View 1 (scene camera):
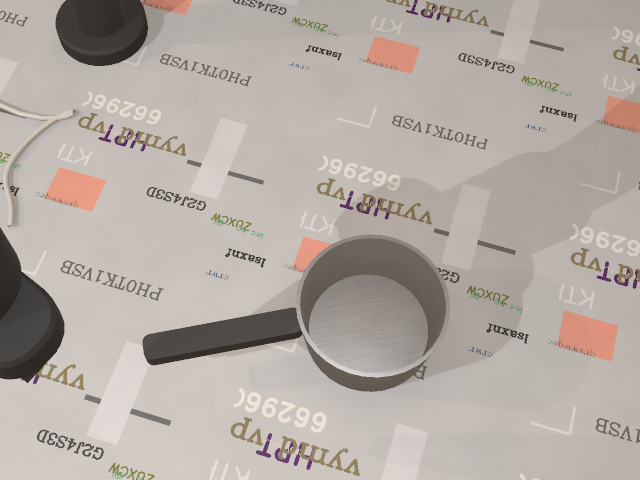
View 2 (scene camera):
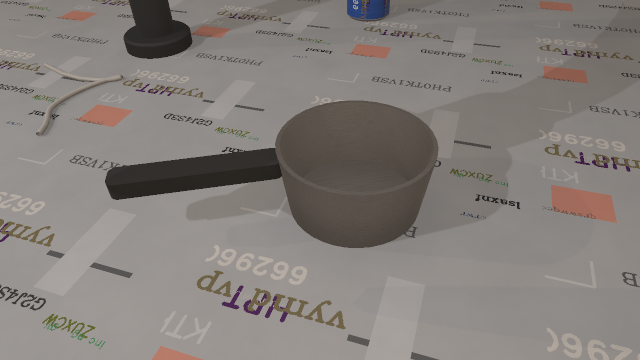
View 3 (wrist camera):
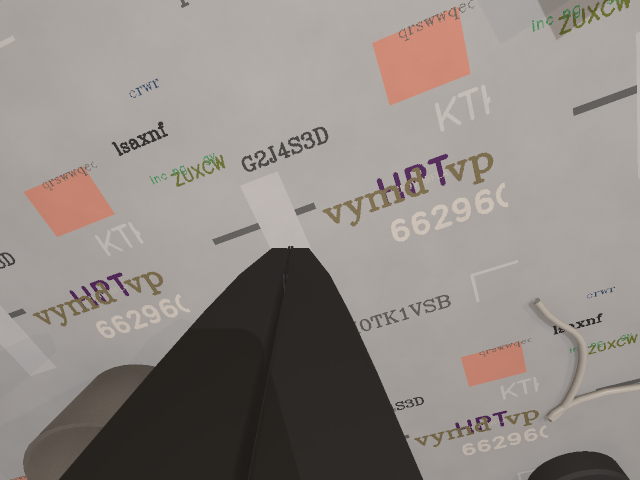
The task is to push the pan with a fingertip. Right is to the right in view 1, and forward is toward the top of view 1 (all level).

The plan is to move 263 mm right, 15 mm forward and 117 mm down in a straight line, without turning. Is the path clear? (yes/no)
no
